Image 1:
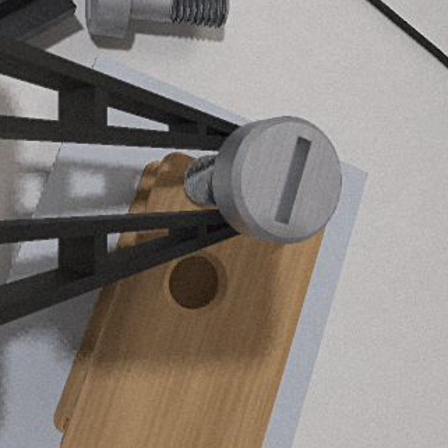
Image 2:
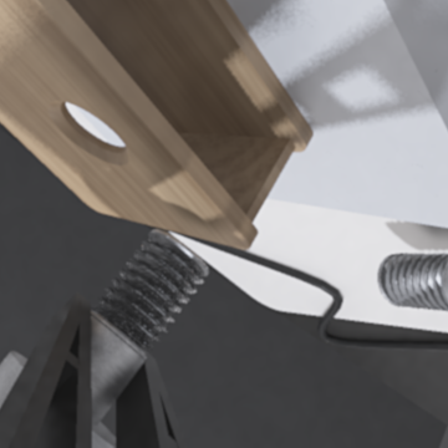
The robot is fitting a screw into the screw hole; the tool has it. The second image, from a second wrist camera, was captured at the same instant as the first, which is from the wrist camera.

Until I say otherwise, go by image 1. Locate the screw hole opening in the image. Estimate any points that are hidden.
[196, 283]

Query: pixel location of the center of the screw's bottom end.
[206, 180]

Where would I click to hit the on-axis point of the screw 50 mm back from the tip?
[289, 180]

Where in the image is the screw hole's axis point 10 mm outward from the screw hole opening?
[206, 286]

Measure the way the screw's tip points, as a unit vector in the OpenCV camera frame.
[-0.47, 0.00, 0.88]

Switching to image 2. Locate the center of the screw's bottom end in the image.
[181, 250]

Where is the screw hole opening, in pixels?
[88, 134]

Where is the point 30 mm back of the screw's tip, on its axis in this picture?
[96, 362]

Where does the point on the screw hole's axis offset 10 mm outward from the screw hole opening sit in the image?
[61, 170]

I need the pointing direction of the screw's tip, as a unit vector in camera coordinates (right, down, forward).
[0.63, -0.74, 0.26]

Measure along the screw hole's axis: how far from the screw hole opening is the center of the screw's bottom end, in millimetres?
7.0 mm

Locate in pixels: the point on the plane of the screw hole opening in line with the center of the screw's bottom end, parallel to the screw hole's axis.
[196, 224]

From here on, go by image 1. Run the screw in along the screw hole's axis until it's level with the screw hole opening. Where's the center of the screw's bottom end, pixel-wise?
[200, 182]

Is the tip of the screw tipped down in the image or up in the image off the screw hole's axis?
up

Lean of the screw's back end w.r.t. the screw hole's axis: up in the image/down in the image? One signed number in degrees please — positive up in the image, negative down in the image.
-4

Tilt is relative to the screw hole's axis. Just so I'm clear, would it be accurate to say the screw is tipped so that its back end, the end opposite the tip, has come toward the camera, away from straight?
No

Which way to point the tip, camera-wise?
Away from the camera.

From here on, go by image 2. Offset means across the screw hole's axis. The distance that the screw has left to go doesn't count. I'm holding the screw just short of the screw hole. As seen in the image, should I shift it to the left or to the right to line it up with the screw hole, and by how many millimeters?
To the left, 30.8 mm

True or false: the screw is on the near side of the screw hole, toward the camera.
False

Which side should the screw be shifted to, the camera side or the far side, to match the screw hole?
The camera side, 10.2 mm.

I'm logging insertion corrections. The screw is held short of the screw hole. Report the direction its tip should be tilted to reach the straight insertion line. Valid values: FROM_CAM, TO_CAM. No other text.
FROM_CAM

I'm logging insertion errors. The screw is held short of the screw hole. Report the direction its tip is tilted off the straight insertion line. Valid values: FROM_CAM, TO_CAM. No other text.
TO_CAM
